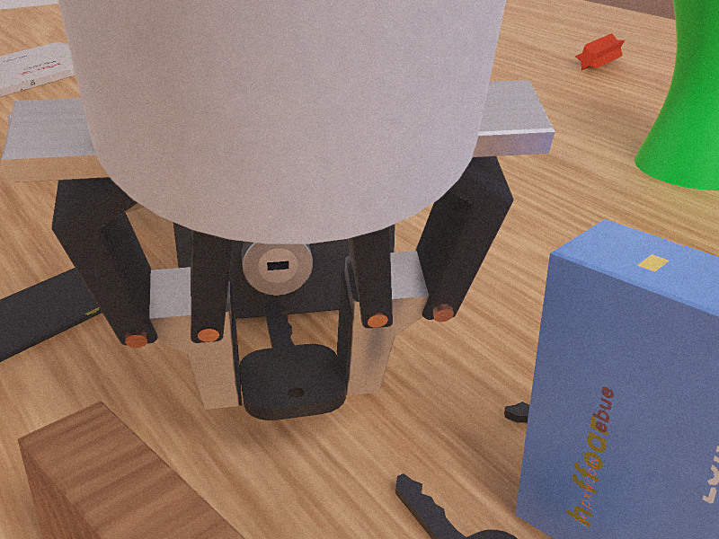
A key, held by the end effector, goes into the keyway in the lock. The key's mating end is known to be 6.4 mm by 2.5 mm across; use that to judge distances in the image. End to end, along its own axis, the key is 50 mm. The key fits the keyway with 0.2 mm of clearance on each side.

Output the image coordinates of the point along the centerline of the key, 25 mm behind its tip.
(285, 351)
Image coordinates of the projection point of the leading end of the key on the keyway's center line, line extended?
(284, 299)
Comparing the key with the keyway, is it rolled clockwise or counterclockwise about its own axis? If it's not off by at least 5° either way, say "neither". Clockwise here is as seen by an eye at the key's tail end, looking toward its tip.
neither
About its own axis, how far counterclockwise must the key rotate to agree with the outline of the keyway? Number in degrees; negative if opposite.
0
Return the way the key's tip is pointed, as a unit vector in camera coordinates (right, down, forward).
[-0.21, -0.47, 0.86]
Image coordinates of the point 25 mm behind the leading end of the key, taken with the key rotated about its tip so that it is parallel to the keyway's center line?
(281, 352)
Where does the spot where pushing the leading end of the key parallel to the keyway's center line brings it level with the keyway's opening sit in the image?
(269, 269)
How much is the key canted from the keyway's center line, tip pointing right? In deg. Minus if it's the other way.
-2
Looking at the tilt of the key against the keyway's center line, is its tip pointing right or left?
Left
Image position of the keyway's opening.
(278, 265)
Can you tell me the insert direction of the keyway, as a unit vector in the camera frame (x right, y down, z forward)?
[-0.18, -0.47, 0.86]
